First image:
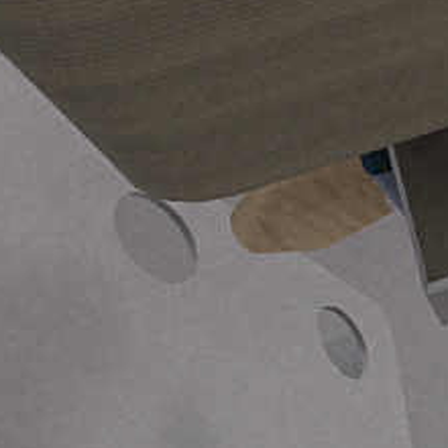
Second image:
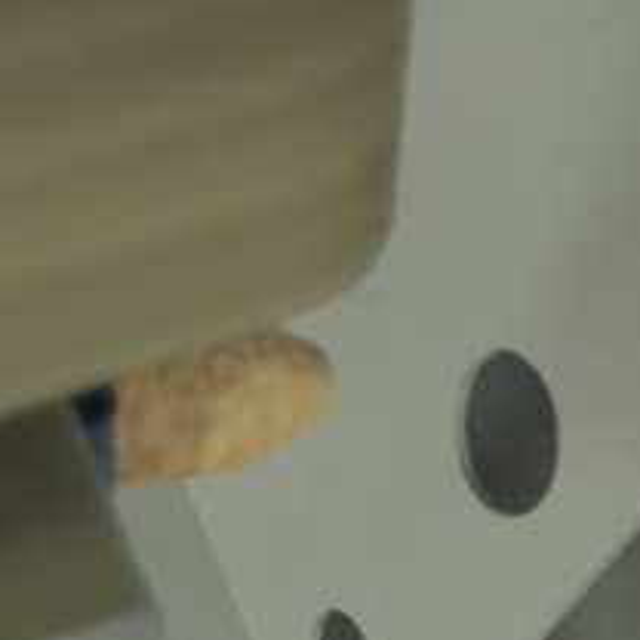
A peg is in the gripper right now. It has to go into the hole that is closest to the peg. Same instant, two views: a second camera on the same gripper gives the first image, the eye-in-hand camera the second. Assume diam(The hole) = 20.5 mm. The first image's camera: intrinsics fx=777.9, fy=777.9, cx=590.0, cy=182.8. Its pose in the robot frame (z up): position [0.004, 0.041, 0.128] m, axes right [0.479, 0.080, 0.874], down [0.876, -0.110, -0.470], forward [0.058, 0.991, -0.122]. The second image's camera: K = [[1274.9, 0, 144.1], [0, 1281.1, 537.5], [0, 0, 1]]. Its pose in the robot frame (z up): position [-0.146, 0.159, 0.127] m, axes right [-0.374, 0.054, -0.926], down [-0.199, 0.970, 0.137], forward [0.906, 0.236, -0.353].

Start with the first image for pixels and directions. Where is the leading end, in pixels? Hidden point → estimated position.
[248, 231]
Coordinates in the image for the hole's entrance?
[158, 237]
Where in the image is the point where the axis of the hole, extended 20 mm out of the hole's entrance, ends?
[241, 189]
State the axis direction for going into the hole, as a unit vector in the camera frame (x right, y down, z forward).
[-0.87, 0.47, 0.12]
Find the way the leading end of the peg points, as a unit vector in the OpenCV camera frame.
[-0.88, 0.46, 0.13]
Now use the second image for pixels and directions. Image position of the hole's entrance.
[503, 433]
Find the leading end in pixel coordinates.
[314, 381]
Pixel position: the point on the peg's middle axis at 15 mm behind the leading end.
[201, 393]
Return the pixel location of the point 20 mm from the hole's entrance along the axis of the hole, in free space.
[361, 452]
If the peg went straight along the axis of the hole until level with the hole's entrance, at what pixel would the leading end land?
[461, 366]
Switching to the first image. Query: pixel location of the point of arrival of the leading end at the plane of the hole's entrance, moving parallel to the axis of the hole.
[155, 283]
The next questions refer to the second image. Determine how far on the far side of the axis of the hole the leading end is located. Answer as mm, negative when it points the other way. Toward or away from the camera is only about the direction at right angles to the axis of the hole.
7.1
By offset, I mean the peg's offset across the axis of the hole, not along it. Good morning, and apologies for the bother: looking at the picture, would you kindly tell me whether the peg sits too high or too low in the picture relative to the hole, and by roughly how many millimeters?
Too high, by 8.9 mm
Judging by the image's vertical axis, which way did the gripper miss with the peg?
Up
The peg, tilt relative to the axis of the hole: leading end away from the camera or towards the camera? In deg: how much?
0°
